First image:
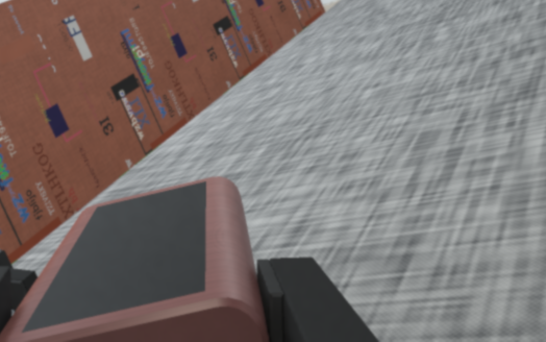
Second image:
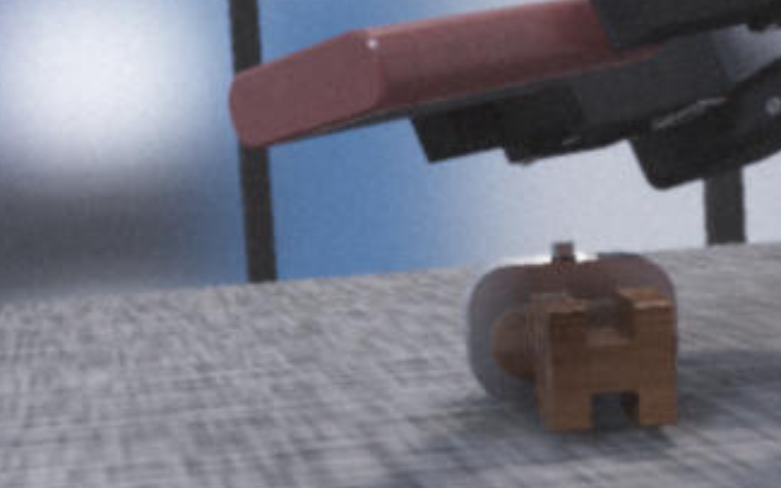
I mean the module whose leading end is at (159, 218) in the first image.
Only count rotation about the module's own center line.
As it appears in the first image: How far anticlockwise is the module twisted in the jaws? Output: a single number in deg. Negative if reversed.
12
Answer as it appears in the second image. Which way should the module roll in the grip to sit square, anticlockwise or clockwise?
anticlockwise
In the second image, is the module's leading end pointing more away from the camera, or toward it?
toward
